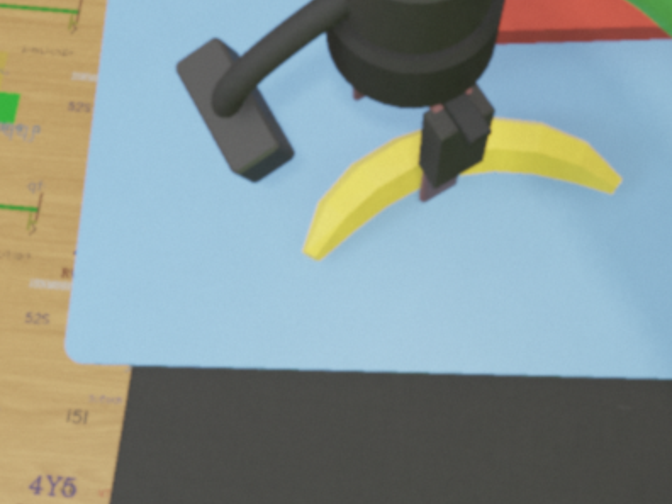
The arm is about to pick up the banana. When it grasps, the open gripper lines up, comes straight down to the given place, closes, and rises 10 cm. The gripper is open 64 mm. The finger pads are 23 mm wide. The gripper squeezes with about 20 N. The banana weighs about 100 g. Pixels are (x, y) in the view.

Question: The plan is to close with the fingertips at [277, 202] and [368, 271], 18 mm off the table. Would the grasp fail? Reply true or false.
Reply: true
